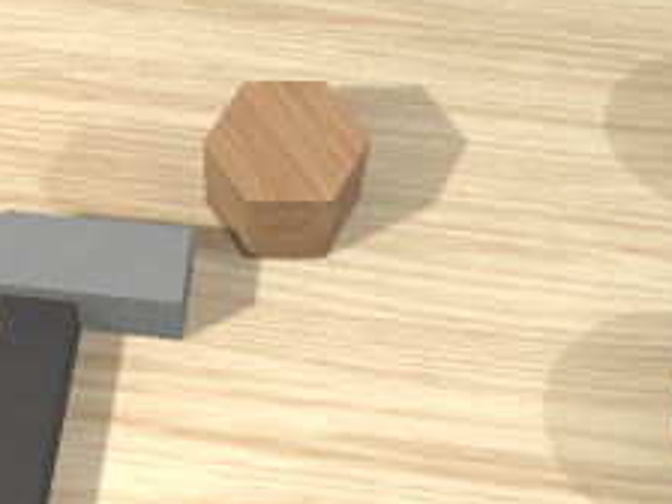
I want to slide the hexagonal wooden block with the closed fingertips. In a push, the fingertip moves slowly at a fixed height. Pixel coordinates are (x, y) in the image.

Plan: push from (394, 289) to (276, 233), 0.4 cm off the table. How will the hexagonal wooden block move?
It slides, and turns clockwise by about 35° (seen from above).
